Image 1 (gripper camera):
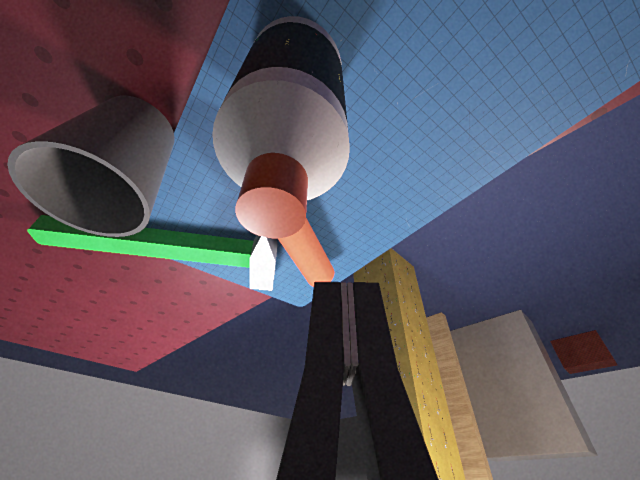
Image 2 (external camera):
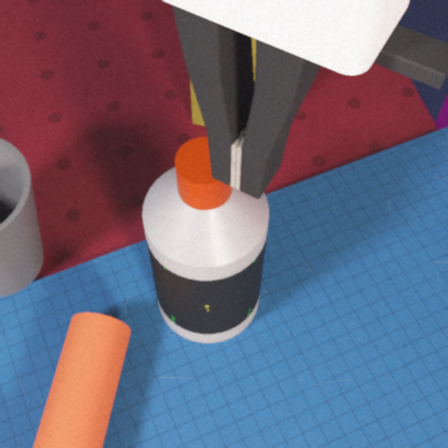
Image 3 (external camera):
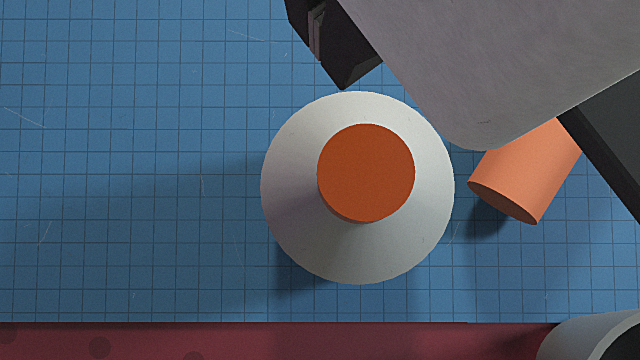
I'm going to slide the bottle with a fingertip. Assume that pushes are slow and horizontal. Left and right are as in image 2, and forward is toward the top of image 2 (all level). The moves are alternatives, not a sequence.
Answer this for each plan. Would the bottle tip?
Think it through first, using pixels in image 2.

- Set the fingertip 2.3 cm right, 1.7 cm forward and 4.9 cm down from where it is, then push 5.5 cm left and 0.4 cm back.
Center of mass: [207, 250]
Path: [289, 199] to [177, 206]
The push is 13.2 cm up, and the edge of the base is 3.4 cm past the center of mass.
Tipping takes table friction over about 0.3, and most tables have more.
Answer: Yes

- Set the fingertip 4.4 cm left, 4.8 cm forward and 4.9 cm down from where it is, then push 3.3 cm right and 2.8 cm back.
Center of mass: [207, 250]
Path: [156, 149] to [220, 194]
The push is 13.2 cm up, and the edge of the base is 3.4 cm past the center of mass.
Tipping takes table friction over about 0.3, and most tables have more.
Answer: Yes
